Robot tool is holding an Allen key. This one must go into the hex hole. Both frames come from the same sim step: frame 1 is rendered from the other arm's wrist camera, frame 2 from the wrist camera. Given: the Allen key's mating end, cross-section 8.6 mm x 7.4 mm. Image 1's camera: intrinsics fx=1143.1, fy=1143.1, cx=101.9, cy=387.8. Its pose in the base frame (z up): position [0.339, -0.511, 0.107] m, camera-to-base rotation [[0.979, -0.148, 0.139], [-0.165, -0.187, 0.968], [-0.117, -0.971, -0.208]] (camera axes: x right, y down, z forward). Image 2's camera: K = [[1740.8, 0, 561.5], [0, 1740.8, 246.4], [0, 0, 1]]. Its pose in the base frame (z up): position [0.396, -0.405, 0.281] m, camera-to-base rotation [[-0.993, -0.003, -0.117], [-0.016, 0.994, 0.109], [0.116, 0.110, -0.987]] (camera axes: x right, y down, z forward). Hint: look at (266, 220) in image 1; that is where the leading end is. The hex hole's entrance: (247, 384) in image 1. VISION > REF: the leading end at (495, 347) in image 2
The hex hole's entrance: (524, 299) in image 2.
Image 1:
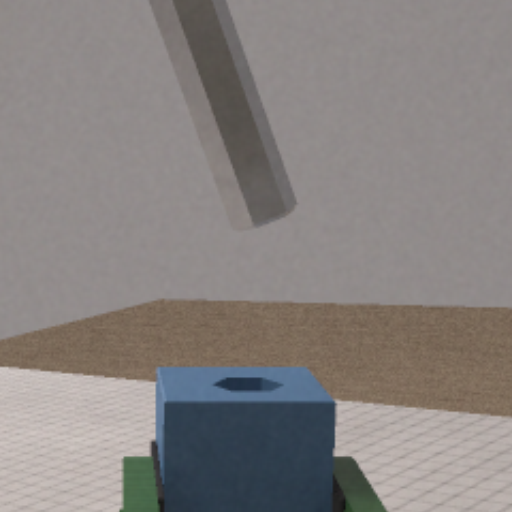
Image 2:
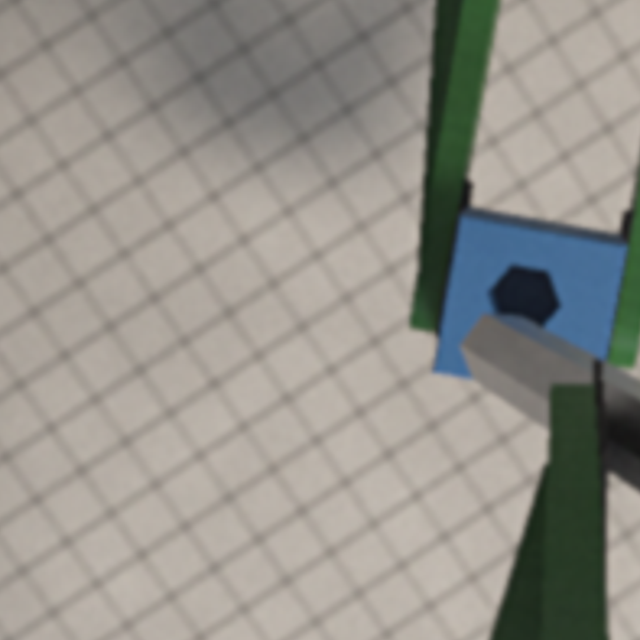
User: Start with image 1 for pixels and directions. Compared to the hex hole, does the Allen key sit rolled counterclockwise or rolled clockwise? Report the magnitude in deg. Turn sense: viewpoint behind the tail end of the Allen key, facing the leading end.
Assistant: counterclockwise, 2°
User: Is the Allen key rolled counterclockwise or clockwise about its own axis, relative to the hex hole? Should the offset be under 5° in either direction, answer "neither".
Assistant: neither
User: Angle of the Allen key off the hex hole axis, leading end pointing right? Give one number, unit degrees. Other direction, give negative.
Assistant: +21
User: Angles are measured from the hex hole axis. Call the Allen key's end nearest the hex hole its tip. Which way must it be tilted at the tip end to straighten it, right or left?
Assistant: left
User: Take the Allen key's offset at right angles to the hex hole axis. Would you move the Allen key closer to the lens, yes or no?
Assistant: Yes
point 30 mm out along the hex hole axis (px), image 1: (255, 138)
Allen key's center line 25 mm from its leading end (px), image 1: (195, 24)
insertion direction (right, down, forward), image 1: [0.00, 0.97, 0.23]
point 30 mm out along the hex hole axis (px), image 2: (519, 329)
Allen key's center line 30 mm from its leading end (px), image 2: (601, 410)
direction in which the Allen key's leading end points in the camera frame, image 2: [-0.36, -0.14, 0.92]
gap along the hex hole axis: 20 mm
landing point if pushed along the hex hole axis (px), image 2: (501, 326)
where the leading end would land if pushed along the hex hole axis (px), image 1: (261, 378)
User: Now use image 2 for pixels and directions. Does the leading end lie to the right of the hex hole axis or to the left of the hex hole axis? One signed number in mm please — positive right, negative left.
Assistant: -3
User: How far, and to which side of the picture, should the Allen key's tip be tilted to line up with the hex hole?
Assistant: 21° to the right
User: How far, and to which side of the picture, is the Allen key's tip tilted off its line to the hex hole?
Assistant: 21° to the left
